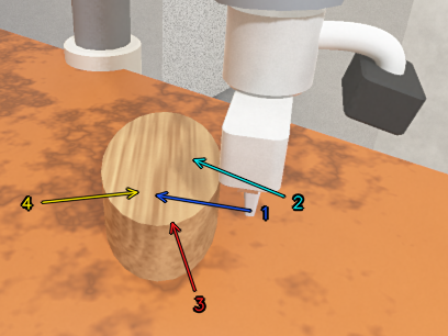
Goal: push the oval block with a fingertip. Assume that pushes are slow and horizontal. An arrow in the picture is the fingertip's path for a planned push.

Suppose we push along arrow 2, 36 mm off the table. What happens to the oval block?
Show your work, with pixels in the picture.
The push goes from [283, 196] to [194, 160].
In the picture, it goes mostly left.
The center of mass is at [162, 184]. Projected to the push's height, it's at [162, 163].
The push's line passes above the center of mass.
Pushing left, above the center of mass, turns it counterclockwise.
Answer: It slides, and turns counterclockwise by about 10° (seen from above).
